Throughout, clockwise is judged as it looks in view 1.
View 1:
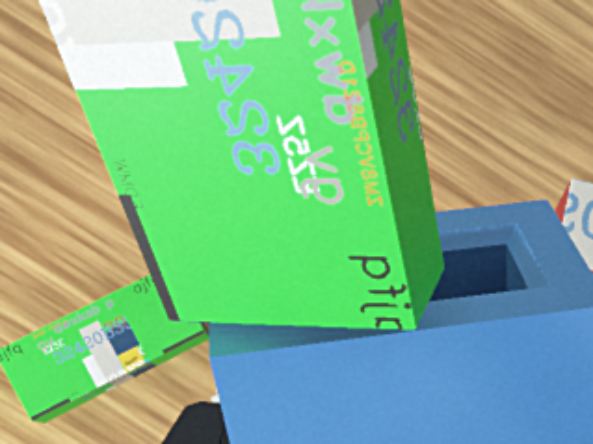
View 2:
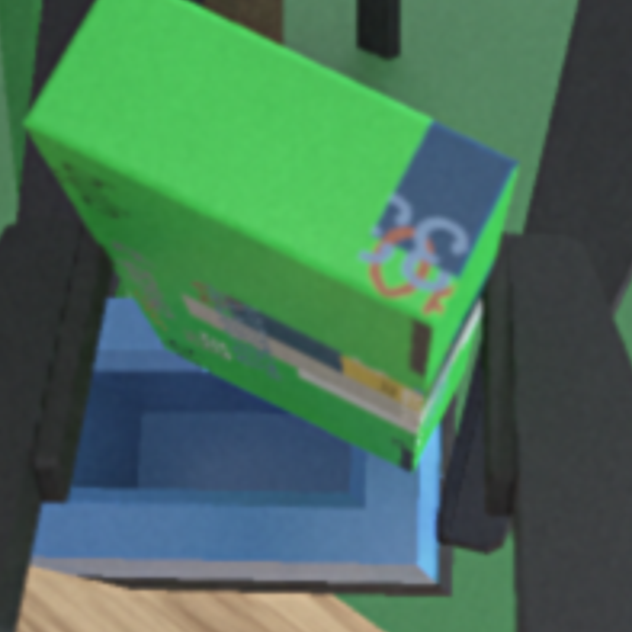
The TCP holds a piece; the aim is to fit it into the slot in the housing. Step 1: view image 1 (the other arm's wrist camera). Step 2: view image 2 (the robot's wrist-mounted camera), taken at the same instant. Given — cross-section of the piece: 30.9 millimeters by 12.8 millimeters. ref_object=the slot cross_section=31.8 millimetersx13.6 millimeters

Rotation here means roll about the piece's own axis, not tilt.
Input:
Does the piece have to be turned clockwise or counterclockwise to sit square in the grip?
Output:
Counterclockwise

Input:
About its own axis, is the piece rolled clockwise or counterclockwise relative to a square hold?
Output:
Clockwise

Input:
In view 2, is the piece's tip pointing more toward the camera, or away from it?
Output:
Away
